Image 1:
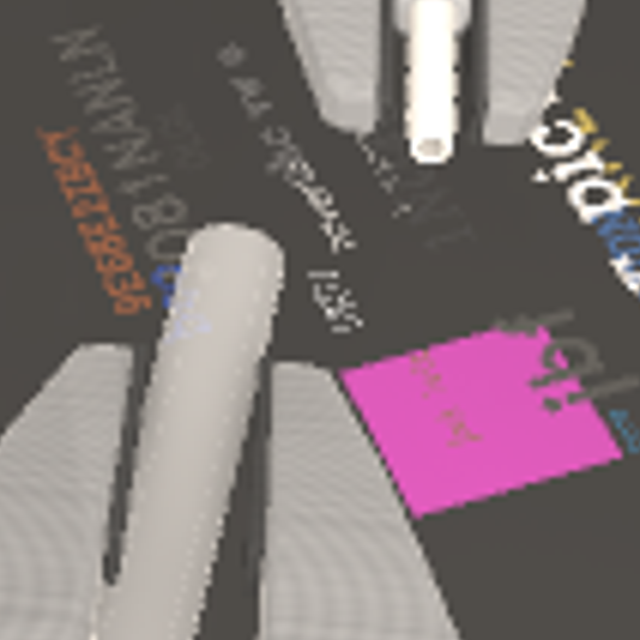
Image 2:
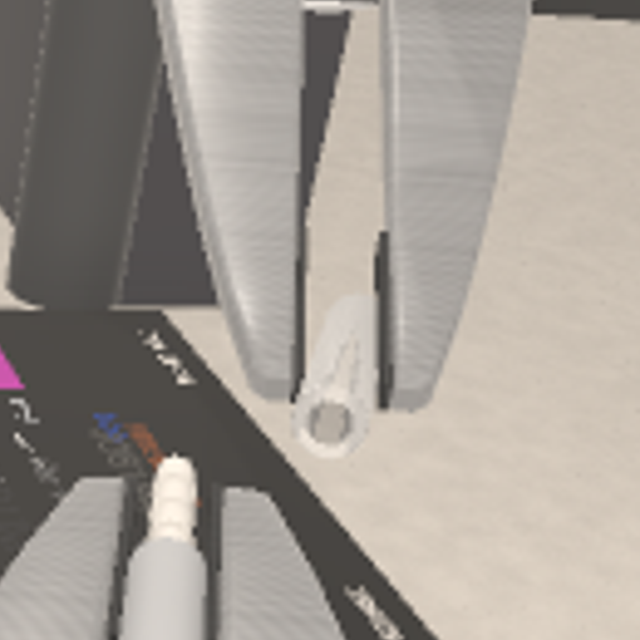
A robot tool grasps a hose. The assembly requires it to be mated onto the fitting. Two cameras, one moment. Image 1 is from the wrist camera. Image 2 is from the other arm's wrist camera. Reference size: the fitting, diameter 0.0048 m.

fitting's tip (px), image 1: [430, 148]
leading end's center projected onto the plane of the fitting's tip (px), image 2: [334, 490]
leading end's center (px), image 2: [329, 423]
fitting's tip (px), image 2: [175, 471]
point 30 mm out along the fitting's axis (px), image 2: [186, 353]

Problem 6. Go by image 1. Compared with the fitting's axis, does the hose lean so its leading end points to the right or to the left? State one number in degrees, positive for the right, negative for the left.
8
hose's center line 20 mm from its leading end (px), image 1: [188, 441]
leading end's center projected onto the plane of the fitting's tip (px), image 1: [247, 136]

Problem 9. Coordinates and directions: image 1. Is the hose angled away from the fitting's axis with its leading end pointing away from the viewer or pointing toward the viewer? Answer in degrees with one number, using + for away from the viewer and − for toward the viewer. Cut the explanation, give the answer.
-9

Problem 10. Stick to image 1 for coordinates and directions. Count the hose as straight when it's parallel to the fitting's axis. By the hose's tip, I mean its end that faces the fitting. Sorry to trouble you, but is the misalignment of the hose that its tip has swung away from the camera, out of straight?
No
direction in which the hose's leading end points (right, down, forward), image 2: [-0.22, 0.32, -0.92]
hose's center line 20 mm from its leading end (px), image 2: [342, 376]
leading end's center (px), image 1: [237, 254]
